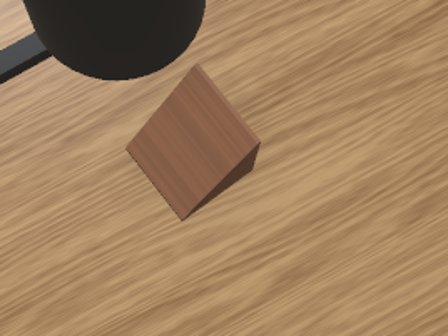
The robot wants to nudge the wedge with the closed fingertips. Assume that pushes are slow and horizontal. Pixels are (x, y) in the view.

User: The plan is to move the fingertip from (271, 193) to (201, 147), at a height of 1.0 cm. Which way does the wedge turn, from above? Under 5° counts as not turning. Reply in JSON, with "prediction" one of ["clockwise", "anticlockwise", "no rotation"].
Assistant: {"prediction": "no rotation"}
